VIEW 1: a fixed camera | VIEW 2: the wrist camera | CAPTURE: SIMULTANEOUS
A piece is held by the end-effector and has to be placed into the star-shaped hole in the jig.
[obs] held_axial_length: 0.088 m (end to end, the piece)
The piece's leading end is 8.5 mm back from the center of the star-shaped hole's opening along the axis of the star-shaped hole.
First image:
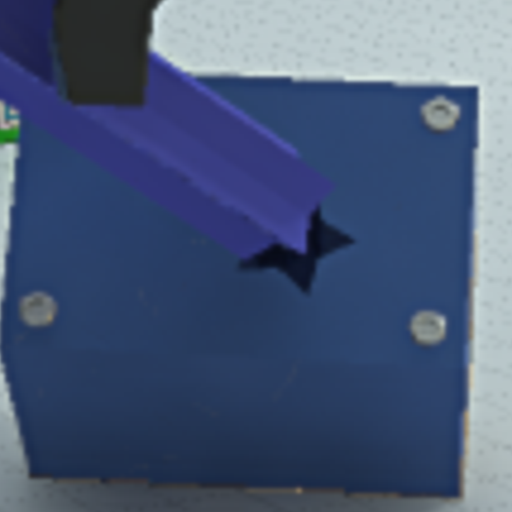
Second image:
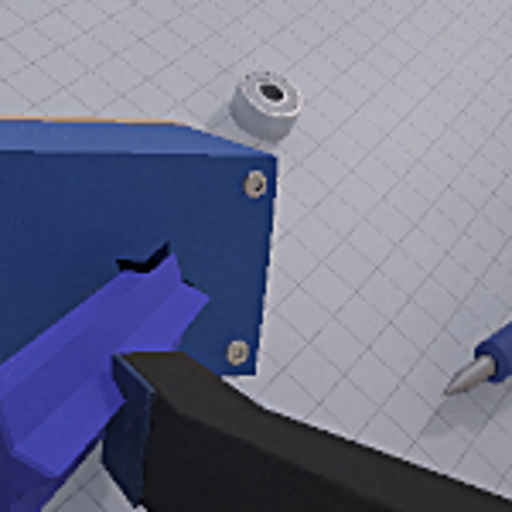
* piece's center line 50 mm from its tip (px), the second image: (84, 376)
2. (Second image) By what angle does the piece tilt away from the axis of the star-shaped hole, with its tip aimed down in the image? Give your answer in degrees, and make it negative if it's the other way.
0
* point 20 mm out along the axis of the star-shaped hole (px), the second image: (188, 316)
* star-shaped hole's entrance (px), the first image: (291, 237)
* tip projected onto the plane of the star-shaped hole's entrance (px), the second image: (148, 285)
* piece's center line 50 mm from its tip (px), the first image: (61, 59)
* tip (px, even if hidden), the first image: (286, 210)
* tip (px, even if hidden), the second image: (163, 297)
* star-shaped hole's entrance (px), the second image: (150, 286)
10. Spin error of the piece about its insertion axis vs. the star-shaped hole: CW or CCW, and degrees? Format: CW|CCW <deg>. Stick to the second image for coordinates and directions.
CCW 10
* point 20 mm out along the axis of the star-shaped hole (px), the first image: (286, 174)
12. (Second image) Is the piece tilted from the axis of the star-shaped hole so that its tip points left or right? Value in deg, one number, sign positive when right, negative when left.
35
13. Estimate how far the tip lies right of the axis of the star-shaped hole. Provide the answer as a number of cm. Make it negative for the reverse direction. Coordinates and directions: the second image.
-0.04
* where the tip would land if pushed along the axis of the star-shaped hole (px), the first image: (288, 236)
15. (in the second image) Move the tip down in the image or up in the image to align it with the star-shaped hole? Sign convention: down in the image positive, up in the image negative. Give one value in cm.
0.02
